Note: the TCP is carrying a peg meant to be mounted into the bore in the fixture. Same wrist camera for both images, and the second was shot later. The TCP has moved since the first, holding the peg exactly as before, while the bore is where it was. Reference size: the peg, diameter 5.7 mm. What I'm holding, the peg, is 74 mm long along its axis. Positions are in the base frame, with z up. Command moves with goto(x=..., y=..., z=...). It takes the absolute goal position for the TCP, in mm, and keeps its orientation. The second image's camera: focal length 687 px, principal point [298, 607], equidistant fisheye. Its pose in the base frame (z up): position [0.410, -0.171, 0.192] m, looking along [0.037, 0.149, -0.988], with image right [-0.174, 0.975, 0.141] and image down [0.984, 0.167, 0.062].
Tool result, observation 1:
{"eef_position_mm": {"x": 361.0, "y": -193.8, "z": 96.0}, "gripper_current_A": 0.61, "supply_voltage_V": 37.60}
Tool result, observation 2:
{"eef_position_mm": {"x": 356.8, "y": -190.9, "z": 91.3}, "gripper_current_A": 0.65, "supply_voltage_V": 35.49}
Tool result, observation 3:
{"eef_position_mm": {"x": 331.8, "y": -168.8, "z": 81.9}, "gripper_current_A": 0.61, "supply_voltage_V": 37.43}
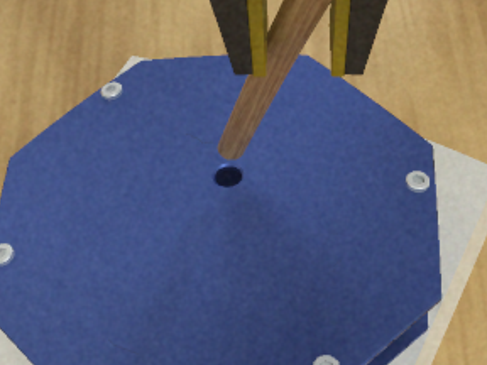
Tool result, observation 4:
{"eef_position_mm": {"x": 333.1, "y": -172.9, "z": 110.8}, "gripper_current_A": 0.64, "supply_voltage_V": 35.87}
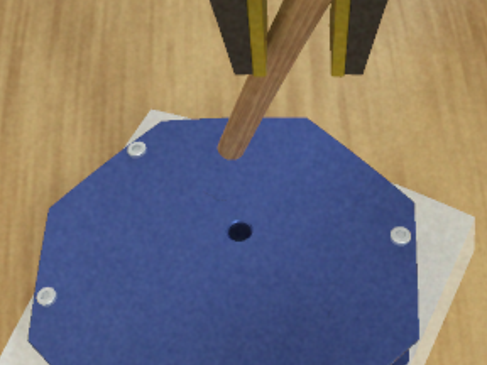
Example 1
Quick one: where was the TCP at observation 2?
{"x": 356.8, "y": -190.9, "z": 91.3}
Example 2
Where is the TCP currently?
{"x": 333.1, "y": -172.9, "z": 110.8}
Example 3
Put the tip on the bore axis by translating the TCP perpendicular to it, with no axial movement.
goto(x=330.5, y=-174.6, z=110.4)
